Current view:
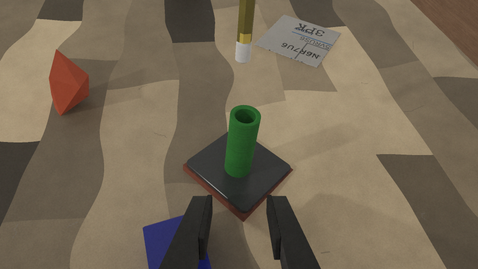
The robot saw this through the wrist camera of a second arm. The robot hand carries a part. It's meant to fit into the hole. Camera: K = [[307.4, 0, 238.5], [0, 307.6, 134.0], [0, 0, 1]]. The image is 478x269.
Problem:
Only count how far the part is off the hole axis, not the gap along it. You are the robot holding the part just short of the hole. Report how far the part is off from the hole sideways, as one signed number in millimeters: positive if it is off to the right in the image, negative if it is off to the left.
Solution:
-5 mm
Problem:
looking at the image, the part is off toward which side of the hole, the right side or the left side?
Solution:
the left side
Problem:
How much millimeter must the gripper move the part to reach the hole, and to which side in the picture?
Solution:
5 mm to the right
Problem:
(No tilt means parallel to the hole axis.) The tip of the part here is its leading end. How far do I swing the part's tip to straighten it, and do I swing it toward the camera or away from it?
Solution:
5°, away from the camera
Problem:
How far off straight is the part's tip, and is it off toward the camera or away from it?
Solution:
5°, toward the camera
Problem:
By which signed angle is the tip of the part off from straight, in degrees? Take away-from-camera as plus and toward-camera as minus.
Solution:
-5°
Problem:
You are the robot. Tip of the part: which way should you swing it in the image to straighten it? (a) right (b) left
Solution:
b
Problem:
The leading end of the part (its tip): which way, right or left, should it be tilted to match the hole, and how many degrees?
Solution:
Left, 2°
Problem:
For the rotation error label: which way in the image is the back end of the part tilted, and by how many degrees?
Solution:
Left, 2°
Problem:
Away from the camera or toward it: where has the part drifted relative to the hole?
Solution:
Away from it
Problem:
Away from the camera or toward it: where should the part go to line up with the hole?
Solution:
Toward it
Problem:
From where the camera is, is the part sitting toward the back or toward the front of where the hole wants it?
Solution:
back
